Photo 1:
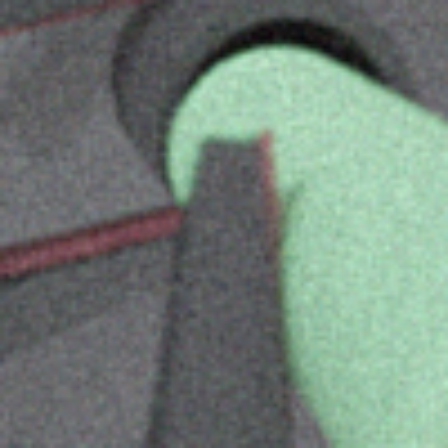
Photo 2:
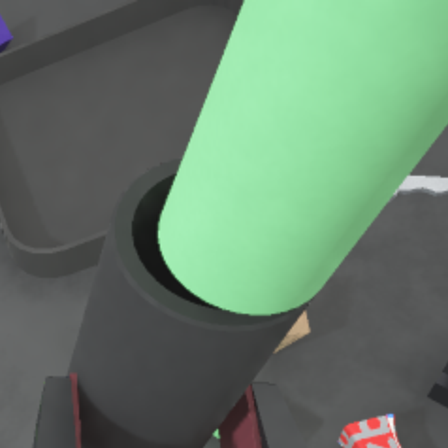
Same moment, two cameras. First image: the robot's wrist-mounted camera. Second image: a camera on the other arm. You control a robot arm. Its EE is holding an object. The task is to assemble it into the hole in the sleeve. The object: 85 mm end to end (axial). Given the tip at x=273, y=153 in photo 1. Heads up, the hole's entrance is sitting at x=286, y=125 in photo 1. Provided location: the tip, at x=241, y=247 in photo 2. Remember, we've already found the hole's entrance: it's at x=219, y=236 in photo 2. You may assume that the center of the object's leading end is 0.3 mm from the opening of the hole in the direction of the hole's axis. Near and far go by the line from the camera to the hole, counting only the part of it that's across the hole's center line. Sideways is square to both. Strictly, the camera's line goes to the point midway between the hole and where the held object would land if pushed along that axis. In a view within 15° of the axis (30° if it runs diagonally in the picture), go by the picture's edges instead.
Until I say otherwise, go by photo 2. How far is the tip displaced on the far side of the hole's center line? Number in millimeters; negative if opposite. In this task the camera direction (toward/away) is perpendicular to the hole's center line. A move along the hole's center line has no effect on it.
-0.4
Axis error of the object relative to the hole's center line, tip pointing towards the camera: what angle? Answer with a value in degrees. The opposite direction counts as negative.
0
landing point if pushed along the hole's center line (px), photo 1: x=273, y=153
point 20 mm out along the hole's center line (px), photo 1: x=334, y=159
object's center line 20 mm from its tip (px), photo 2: x=332, y=85
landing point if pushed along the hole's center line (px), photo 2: x=240, y=248
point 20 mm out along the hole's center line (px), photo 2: x=299, y=71
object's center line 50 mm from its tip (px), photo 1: x=414, y=283
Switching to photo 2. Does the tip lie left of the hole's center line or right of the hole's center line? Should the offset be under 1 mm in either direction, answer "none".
right
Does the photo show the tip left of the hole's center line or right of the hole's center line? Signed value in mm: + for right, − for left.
2.5
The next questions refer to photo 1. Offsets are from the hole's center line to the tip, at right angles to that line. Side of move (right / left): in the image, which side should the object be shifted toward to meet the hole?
Right
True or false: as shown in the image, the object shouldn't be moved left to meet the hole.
True
